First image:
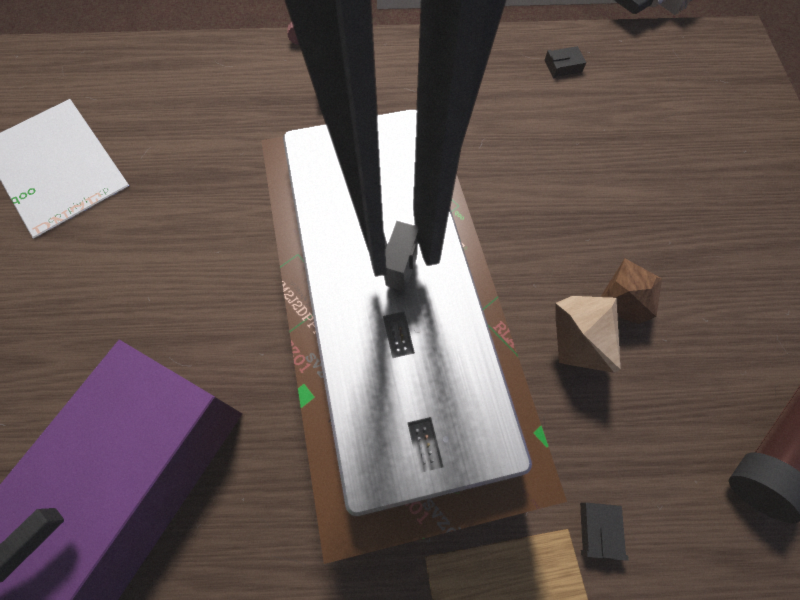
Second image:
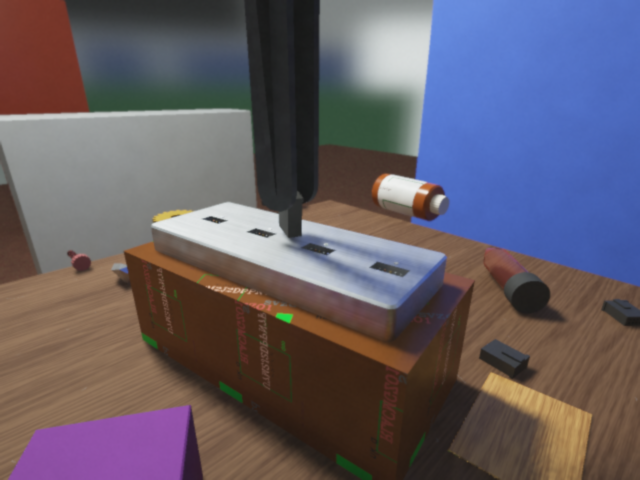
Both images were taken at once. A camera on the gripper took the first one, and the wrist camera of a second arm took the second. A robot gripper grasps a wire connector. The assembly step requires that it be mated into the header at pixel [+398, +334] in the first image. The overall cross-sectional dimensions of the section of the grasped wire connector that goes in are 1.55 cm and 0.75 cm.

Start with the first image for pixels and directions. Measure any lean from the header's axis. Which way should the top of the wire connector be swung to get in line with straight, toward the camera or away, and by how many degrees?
Away from the camera, 5°

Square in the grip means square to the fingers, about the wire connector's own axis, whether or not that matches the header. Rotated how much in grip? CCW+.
-31°

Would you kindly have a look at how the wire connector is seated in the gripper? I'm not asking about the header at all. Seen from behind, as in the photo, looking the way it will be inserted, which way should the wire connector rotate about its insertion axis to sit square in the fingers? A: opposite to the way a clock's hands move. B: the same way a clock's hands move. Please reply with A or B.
A

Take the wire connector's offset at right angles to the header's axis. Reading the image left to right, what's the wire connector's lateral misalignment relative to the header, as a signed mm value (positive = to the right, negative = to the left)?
+1.2 mm

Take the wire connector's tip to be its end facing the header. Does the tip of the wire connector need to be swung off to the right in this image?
No.

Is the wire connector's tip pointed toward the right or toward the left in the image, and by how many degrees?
Toward the right, 2°

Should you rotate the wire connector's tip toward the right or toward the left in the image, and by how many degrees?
Toward the left, 2°

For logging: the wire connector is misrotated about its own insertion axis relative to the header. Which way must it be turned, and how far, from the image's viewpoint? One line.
counterclockwise 31 degrees

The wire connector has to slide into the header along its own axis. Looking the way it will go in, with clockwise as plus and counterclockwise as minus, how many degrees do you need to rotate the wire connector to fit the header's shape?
-31°

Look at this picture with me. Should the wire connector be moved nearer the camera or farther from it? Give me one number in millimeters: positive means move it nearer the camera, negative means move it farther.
+23.9 mm

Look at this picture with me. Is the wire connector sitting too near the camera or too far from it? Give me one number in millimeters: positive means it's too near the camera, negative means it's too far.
-23.9 mm

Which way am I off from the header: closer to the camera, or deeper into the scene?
Deeper into the scene.
